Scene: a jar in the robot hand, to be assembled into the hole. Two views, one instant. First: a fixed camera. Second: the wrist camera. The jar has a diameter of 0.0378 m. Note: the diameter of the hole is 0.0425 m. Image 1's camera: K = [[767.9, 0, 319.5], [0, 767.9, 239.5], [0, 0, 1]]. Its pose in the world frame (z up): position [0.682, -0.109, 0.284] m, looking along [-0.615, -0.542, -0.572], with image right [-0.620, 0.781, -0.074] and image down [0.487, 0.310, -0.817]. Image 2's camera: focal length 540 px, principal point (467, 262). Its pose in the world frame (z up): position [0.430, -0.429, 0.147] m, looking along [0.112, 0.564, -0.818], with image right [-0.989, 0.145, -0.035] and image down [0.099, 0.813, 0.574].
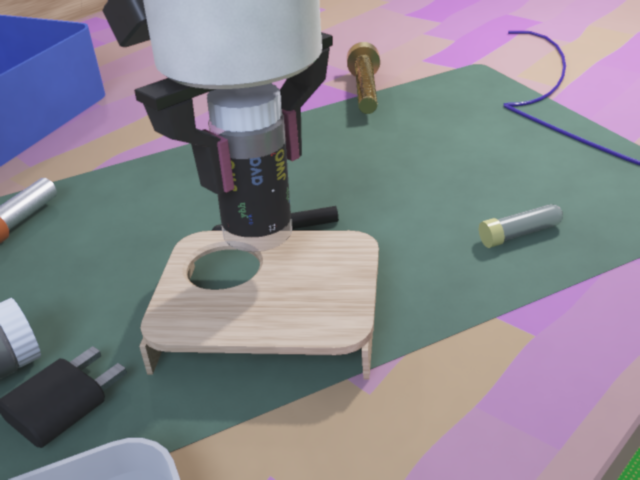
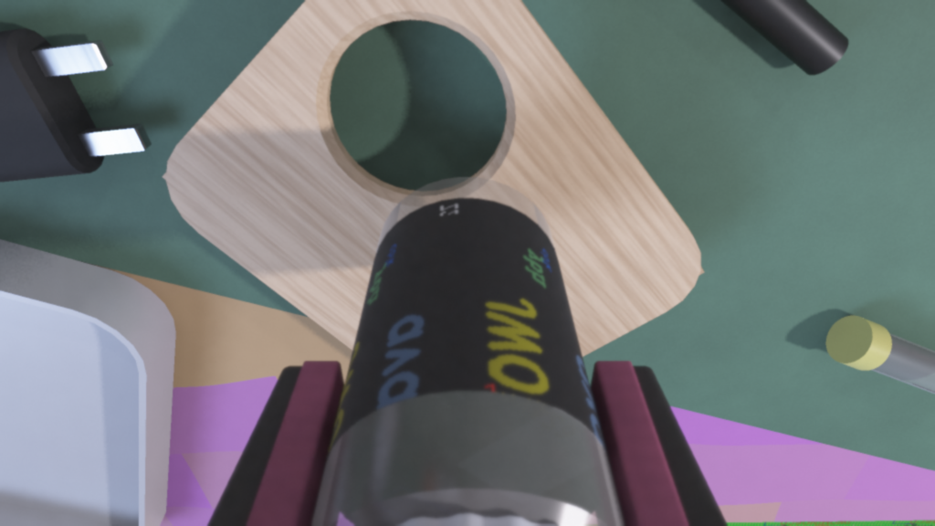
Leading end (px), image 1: (257, 234)
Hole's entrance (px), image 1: (222, 264)
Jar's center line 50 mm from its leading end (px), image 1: (249, 153)
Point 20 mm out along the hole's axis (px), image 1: (217, 235)
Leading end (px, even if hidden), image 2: (466, 250)
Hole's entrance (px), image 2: (415, 119)
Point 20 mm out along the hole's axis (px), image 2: (404, 154)
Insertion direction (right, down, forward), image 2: [0.04, -0.57, 0.82]
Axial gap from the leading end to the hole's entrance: 24 mm
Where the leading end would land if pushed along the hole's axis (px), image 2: (469, 199)
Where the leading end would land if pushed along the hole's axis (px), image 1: (262, 269)
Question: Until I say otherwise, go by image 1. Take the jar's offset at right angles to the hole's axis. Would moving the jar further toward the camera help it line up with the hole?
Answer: No
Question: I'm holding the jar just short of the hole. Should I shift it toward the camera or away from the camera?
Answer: I should shift it away from the camera.
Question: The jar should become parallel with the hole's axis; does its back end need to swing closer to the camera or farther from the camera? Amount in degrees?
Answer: Closer, 1°
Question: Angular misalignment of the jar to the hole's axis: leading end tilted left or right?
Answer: Left
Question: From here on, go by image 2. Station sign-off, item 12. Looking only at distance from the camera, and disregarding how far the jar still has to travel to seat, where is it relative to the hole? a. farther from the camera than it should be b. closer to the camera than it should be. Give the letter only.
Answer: a
